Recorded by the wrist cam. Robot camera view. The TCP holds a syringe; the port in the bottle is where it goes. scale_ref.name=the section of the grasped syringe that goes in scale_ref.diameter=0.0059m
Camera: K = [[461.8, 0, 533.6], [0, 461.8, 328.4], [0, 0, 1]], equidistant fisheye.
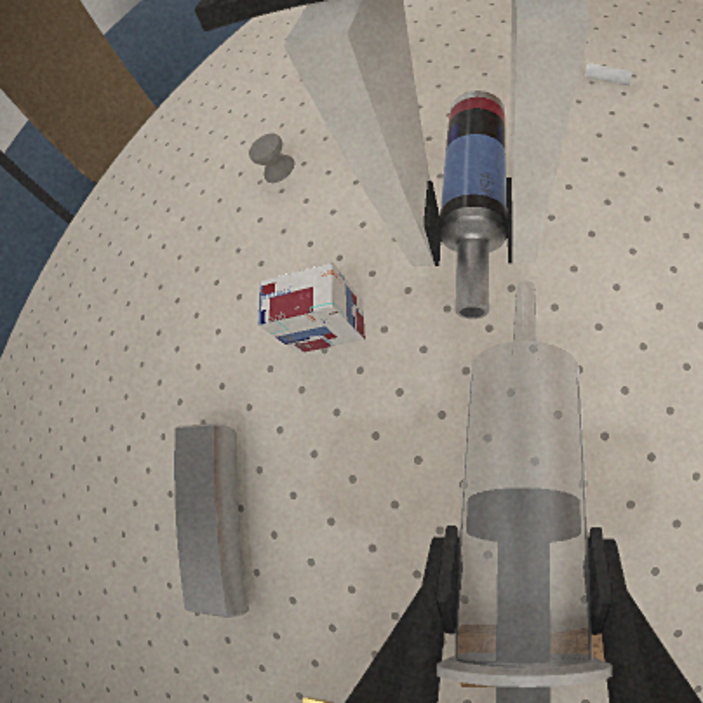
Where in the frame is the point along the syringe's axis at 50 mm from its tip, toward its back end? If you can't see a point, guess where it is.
(523, 487)

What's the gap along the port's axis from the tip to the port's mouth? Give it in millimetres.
2.0 mm

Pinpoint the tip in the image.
(525, 287)

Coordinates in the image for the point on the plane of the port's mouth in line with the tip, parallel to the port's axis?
(525, 280)

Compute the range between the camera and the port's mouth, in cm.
13.1 cm

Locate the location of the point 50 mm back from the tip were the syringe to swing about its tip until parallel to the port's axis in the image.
(536, 496)

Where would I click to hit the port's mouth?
(472, 312)

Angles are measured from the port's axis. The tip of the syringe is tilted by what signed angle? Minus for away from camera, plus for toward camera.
-13°

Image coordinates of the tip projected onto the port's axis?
(472, 318)

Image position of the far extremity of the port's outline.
(472, 317)

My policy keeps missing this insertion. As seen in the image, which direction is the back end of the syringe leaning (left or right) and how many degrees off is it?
Left, 3 degrees

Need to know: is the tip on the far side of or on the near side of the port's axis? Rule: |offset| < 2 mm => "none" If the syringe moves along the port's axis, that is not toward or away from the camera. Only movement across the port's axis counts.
Near side

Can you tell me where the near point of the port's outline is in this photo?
(471, 306)

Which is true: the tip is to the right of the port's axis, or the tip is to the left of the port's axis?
Right

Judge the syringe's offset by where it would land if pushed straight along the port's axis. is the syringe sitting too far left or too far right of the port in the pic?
too far right
